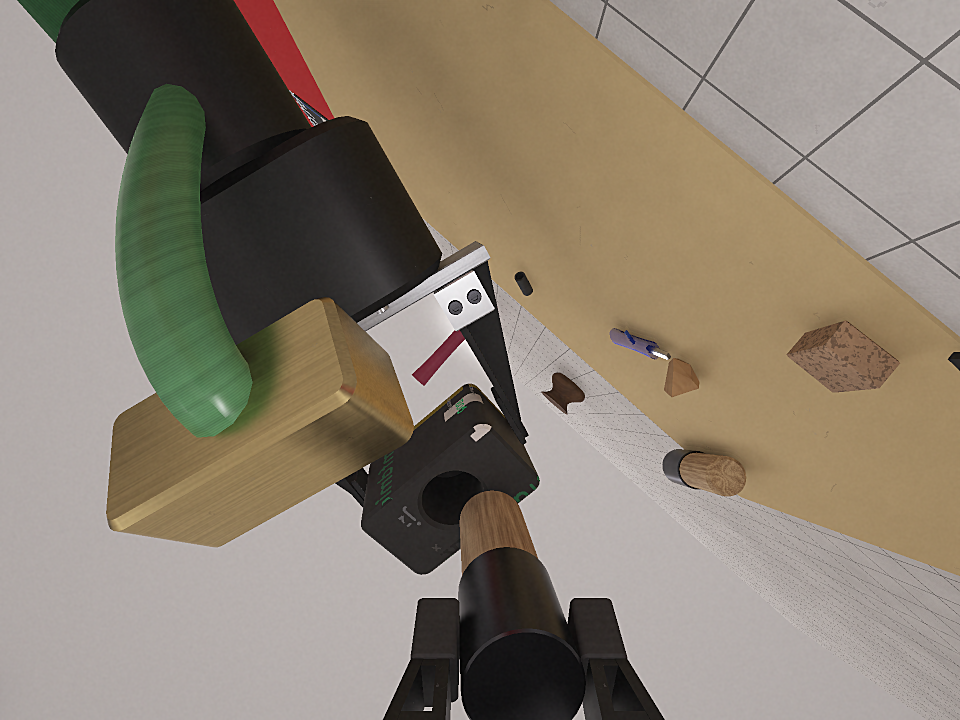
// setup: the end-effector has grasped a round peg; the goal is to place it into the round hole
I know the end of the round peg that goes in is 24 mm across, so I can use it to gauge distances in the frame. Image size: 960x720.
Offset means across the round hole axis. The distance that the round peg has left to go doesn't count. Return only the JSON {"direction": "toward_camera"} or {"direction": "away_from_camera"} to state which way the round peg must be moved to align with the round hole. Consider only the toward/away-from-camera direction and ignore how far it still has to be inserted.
{"direction": "toward_camera"}
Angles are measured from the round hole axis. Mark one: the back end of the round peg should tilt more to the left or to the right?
right
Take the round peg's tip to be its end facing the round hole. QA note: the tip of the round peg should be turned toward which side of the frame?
Left
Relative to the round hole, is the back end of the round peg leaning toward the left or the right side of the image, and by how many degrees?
Toward the left side, 2 degrees
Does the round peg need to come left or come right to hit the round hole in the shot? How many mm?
Left, 12.4 mm
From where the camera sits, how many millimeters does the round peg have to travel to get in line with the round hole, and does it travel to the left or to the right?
12.4 mm, to the left
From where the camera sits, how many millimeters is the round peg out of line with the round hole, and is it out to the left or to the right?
12.4 mm, to the right
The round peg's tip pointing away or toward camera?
away
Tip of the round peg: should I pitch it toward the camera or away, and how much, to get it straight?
Toward, 13°
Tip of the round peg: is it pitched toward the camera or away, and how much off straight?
Away, 13°
